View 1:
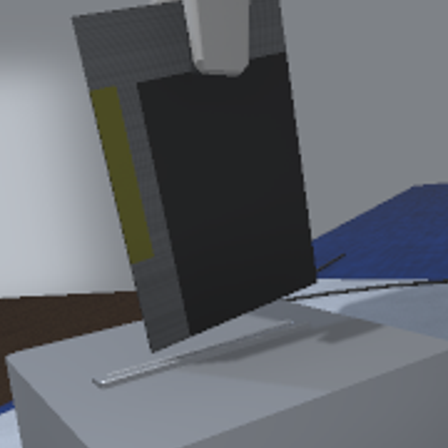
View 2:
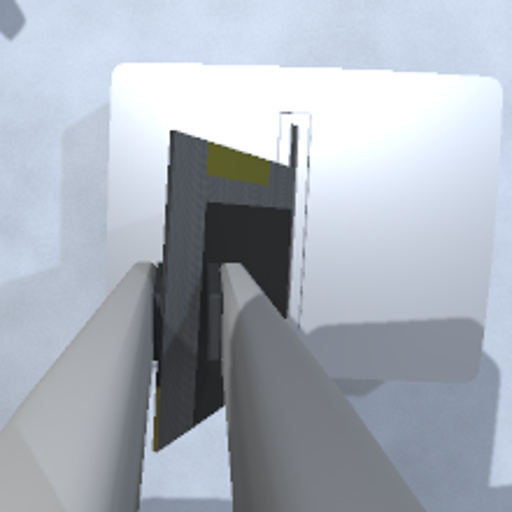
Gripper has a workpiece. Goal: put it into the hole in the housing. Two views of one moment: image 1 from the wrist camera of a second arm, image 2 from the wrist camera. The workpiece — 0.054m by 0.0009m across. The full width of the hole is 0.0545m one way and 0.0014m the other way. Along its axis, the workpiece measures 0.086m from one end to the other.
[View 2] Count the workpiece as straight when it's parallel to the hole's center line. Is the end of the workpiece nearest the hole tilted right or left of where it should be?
right

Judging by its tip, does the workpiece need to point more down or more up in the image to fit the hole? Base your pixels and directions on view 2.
up

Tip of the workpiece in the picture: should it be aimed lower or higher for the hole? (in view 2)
higher

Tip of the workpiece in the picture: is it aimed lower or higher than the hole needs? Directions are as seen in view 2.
lower

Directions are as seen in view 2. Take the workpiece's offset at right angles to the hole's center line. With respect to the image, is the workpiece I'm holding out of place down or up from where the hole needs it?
down

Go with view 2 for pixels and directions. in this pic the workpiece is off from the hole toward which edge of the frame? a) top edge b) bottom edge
b
